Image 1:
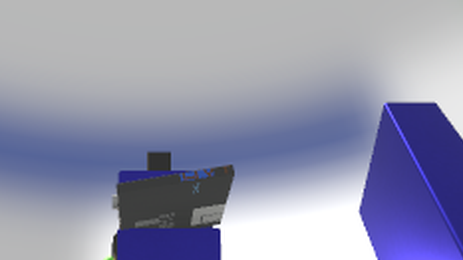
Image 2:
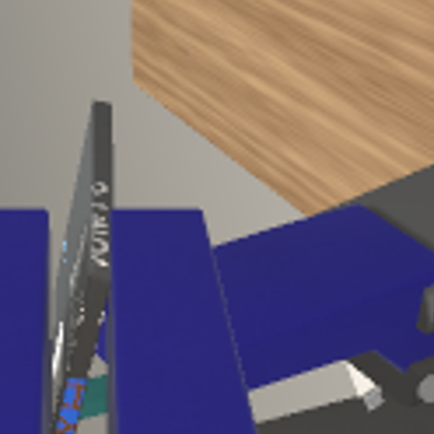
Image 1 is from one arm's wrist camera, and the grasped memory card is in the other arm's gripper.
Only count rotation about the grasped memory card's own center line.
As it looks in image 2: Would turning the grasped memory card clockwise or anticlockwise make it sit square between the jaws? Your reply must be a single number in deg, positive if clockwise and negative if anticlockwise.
-10

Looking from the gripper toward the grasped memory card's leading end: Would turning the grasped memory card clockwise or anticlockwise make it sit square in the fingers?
anticlockwise

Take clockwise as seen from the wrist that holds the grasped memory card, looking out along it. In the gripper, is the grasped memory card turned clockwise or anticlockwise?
clockwise

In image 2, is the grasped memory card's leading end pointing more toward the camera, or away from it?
away
